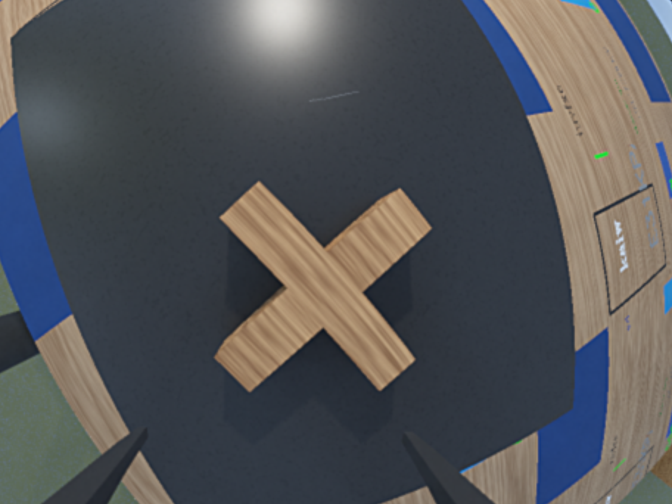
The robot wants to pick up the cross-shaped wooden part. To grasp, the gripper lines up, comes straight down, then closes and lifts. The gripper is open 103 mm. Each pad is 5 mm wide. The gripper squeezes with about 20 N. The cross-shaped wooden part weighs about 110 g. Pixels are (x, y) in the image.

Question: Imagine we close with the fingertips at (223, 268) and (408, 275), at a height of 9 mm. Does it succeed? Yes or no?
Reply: Yes
